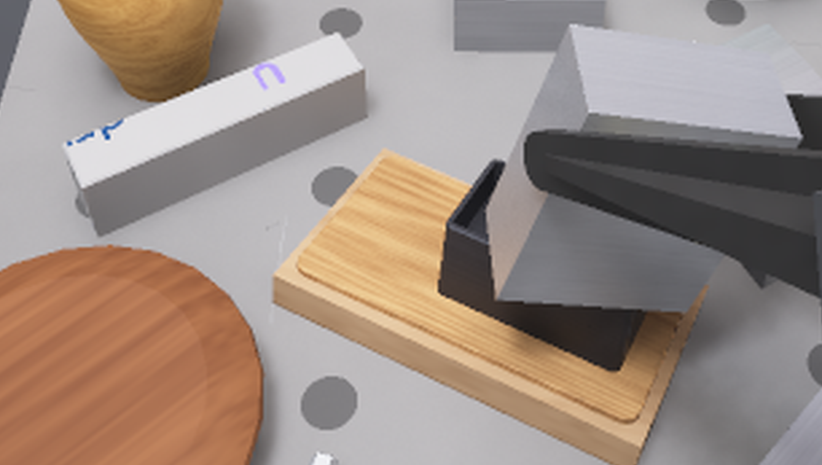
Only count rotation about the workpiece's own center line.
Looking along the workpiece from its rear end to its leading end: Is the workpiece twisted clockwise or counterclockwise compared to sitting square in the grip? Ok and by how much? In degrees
19° clockwise
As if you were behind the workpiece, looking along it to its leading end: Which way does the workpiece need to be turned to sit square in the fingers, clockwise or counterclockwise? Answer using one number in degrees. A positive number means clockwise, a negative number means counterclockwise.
-19
